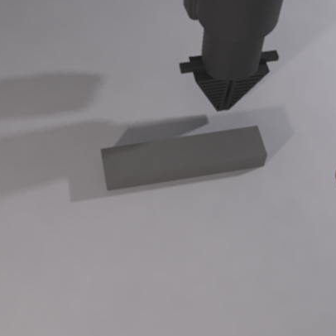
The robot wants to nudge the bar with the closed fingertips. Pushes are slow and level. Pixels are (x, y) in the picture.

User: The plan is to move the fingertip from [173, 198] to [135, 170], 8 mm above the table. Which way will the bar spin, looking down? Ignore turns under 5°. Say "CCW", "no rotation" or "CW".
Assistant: CW

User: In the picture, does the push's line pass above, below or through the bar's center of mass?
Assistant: Below it

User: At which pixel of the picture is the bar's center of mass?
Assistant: [183, 157]

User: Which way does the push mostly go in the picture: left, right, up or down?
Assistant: left
